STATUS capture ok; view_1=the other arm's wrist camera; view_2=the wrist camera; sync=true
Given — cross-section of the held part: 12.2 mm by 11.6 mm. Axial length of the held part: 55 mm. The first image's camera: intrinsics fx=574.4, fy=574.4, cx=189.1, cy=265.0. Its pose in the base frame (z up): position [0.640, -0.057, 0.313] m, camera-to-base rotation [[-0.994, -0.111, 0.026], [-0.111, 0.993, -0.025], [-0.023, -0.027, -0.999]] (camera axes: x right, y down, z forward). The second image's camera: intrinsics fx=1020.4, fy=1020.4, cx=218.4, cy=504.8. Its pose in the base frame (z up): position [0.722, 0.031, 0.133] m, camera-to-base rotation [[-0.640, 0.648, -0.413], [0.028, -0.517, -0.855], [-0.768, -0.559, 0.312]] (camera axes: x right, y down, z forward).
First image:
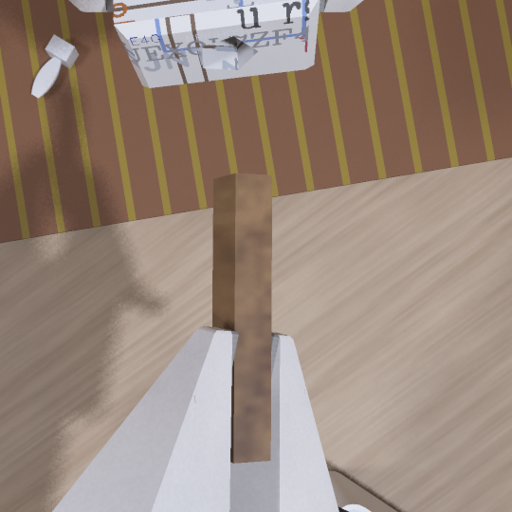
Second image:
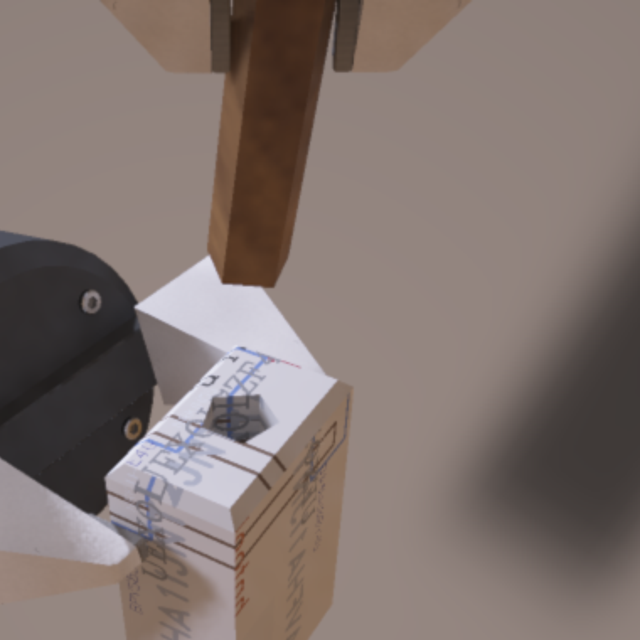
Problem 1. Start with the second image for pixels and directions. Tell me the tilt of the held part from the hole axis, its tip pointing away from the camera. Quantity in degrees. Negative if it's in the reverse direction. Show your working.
If it were straight, the held part would be seen about 58° from end-on
It's seen about 50° from end-on
Its tail end leans 58 - 50 = 8° towards the camera, so its tip points away from the camera
Final answer: 8
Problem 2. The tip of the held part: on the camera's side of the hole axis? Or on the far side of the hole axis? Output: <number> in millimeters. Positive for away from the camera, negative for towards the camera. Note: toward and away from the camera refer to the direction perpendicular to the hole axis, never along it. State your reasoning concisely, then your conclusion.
The second image: tip at (247, 262), hole at (239, 416)
The first image: tip at (245, 178), hole at (226, 55)
Let g be the gap along the axis, d the offset away from the second image's camera, and s the offset to the right in the second image
s ≈ 1.3 mm
In the second image it looks 22.7 mm out along the axis: 0.76 g + 0.65 d = 22.7
In the first image it looks 23.8 mm out along the axis: 0.85 g - 0.3 d + 0.44 s = 23.8
Solving: g = 28.1 mm, d = 2.1 mm
Final answer: 2.1
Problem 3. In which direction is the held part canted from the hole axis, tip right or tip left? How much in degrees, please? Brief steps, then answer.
Tip at (247, 262)
30 mm back along its center line: (275, 74)
If it were straight, that would be at (248, 55)
The difference has a component of 26.2 px right
At about 8.0 px/mm, that's 26.2 / 8.0 = 3.3 mm
Its tail end leans asin(3.3 / 30) = 6° that way, so its tip points left
Final answer: 6° left
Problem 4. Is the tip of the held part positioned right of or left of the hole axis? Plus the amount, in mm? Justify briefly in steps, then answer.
Tip at (247, 262), hole at (239, 416)
Gap along the axis ≈ 28.1 mm
Pushed straight in, it lands at (247, 409)
Its miss has a component of 7.7 px right
Scale that way ≈ 6.02 px/mm
Offset = 7.7 / 6.02 = 1.3 mm
Final answer: 1.3 mm right
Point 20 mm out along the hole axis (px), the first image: (231, 142)
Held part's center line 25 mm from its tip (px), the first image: (244, 302)
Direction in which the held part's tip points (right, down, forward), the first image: [0.01, -1.00, 0.03]
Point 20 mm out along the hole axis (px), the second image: (239, 315)
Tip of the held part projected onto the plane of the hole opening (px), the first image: (237, 54)
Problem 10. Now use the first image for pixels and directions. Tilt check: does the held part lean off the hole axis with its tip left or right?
Right
